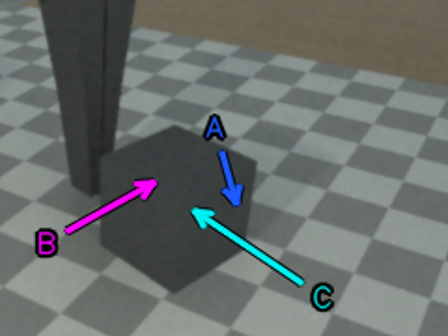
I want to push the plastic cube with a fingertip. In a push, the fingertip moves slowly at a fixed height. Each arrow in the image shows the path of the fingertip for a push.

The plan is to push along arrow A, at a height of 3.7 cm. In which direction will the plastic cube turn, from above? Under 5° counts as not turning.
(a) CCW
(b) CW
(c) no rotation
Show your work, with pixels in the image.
The push goes from (222, 153) to (236, 202).
In the image, it goes mostly down.
The center of mass is at (174, 205). Projected to the push's height, it's at (175, 187).
The push's line passes right of the center of mass.
Pushing down, right of the center of mass, turns it clockwise.
Answer: b
